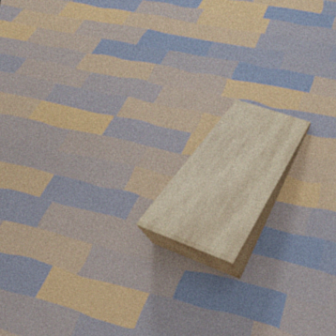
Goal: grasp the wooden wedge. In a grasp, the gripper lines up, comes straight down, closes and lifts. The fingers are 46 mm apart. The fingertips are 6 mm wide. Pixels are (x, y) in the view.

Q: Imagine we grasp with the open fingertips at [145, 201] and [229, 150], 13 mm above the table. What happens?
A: It slips out of the fingers as they lift.
